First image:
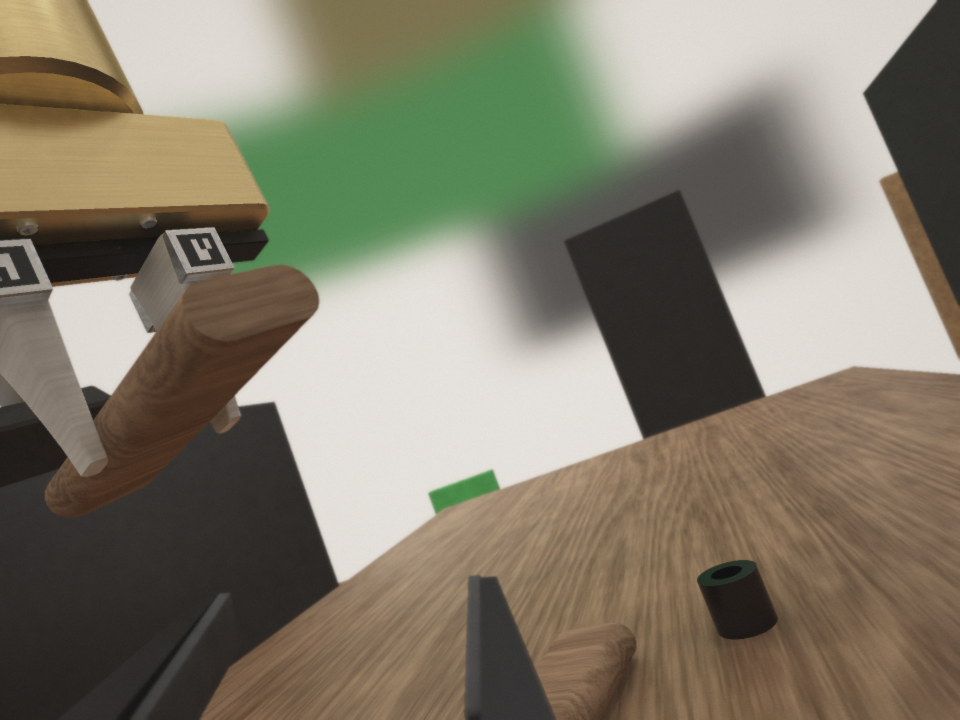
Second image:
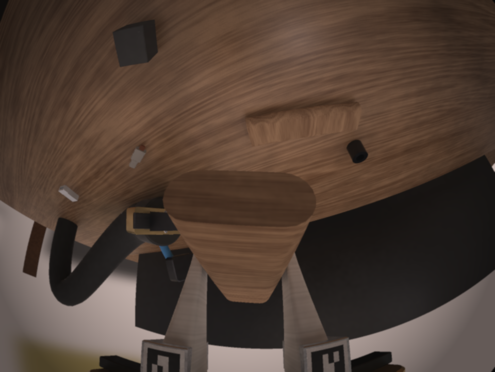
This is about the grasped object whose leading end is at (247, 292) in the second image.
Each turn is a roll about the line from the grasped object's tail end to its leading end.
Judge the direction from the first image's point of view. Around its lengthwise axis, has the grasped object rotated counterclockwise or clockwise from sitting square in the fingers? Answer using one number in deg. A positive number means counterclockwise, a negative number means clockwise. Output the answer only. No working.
5.4
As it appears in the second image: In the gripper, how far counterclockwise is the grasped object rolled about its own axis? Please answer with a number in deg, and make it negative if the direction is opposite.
-5.4
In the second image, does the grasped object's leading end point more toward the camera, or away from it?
away
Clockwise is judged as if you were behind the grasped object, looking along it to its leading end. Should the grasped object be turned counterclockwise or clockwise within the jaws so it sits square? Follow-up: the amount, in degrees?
counterclockwise, 5.4 degrees
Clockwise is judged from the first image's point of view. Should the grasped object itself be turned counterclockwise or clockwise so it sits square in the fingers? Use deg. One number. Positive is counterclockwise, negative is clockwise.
-5.4
